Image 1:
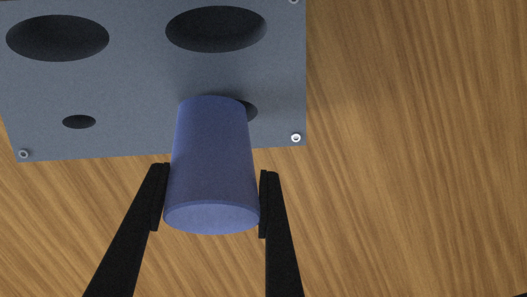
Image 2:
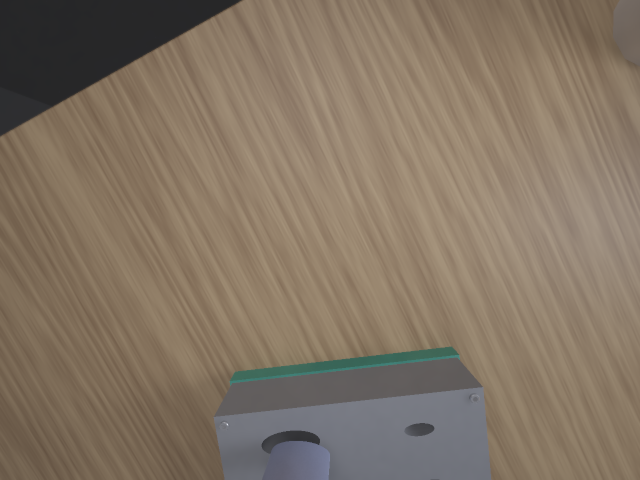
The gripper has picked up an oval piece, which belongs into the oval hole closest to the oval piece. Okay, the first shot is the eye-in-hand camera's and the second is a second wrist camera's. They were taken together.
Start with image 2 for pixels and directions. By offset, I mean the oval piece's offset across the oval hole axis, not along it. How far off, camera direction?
2.5 mm too far from the camera.
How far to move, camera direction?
2.5 mm toward the camera.
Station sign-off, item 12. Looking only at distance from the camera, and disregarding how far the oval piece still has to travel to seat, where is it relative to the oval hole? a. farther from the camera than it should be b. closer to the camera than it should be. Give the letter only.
a
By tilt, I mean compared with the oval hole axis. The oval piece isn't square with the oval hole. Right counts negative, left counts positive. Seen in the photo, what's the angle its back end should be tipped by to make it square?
-4°
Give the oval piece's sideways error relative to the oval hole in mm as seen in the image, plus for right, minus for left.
+6.3 mm
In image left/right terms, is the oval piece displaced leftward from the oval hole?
No
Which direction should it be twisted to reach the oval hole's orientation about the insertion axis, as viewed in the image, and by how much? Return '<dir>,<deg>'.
counterclockwise,8
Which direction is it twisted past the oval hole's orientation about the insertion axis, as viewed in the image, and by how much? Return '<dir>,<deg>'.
clockwise,8
